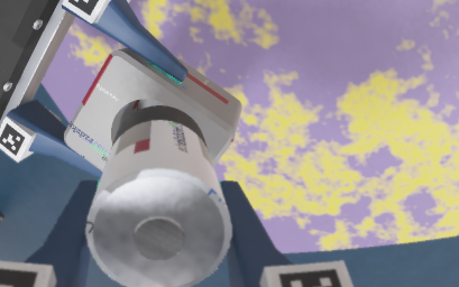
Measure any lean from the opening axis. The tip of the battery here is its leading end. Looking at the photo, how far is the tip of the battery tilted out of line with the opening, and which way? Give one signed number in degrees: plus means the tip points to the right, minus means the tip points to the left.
-14°
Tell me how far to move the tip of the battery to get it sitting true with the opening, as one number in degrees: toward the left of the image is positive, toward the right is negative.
-14°
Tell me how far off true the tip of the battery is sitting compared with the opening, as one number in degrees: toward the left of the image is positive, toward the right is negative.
14°
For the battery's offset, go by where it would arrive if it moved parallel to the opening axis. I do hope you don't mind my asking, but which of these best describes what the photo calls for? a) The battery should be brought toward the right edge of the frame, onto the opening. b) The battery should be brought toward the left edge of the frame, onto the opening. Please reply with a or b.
b
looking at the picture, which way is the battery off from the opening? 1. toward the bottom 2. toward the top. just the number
2
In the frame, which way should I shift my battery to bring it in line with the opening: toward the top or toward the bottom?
bottom
